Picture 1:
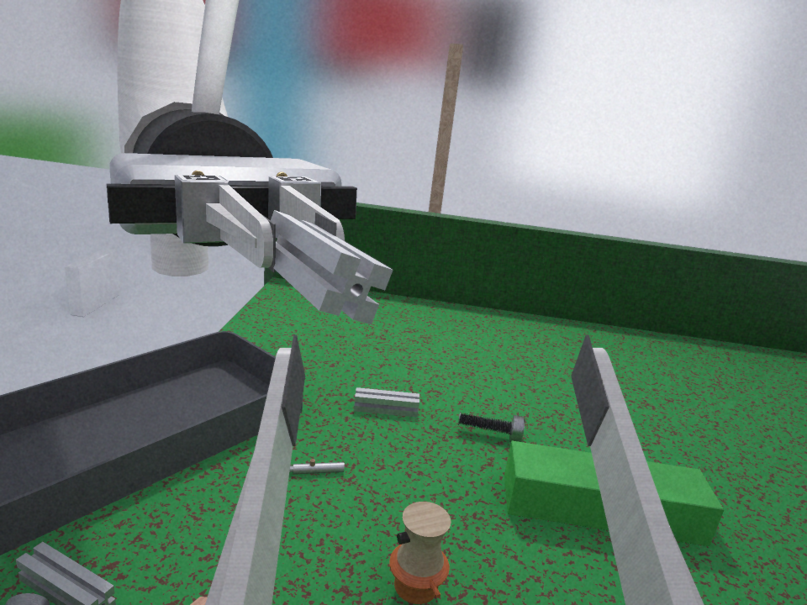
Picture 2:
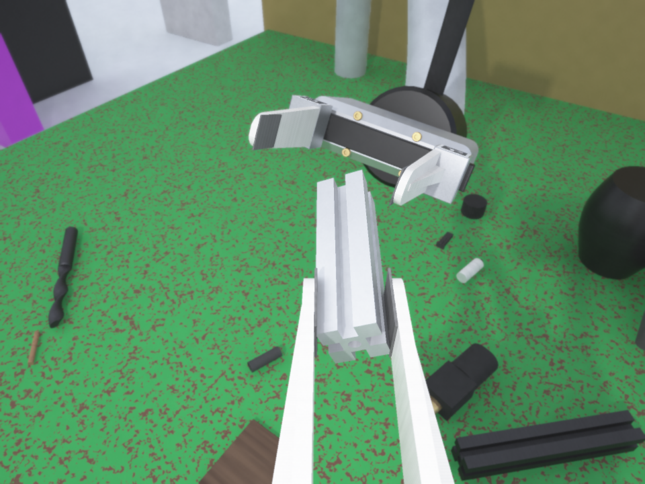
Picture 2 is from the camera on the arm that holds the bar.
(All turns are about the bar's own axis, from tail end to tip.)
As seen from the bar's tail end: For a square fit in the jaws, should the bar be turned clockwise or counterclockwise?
Clockwise
